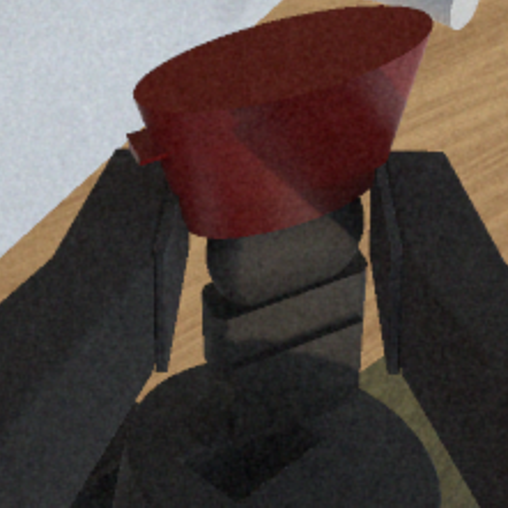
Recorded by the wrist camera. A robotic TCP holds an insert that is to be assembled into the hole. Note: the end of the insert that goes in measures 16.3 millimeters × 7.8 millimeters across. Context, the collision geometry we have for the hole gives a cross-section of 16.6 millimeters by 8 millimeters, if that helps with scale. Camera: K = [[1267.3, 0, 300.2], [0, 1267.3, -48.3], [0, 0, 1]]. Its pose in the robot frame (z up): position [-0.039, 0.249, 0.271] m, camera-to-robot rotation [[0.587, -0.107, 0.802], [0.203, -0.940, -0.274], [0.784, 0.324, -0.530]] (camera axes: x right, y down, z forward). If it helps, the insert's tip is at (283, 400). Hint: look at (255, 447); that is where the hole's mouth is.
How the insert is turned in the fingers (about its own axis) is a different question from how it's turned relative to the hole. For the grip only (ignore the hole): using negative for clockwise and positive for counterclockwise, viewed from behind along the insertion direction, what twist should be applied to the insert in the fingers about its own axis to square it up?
-25.7°
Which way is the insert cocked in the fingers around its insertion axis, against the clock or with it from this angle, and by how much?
Against the clock, 25.7°
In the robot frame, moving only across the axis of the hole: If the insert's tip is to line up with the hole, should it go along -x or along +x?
-x
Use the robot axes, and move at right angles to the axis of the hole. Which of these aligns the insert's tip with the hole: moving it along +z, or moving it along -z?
+z
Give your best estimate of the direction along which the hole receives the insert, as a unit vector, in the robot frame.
[0.00, -1.00, -0.01]
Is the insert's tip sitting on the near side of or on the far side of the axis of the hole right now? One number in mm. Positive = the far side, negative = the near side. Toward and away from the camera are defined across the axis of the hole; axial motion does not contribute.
+5.9
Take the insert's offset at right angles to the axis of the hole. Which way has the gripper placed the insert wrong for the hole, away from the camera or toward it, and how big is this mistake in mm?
Away from the camera, 5.9 mm.
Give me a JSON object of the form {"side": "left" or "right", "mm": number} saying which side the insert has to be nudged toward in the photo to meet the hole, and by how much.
{"side": "left", "mm": 2.0}
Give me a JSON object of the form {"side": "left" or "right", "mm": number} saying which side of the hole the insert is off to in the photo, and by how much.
{"side": "right", "mm": 2.0}
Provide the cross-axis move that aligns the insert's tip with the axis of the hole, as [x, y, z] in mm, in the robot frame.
[-6.1, 0.0, 1.2]
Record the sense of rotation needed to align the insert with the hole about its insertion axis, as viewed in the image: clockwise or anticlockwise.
anticlockwise
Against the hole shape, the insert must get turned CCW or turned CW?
CCW
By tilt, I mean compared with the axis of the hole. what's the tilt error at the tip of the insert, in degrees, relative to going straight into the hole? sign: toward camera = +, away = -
-17.8°
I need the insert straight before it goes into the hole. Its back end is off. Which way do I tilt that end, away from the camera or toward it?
Away from the camera.
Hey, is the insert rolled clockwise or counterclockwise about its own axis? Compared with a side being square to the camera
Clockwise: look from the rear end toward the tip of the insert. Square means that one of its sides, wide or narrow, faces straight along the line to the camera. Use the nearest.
Counterclockwise
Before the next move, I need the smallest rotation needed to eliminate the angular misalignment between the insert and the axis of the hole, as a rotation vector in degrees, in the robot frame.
[-1, 0, -20]
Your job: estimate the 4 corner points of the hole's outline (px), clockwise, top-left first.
(183, 459), (271, 402), (322, 436), (237, 498)
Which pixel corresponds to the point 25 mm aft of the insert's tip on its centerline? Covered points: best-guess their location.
(286, 253)
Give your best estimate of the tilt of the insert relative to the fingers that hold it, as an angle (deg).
68.3°
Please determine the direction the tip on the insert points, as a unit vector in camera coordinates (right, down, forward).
[-0.02, 0.84, 0.54]
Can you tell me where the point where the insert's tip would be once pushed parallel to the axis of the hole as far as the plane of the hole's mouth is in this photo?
(278, 421)
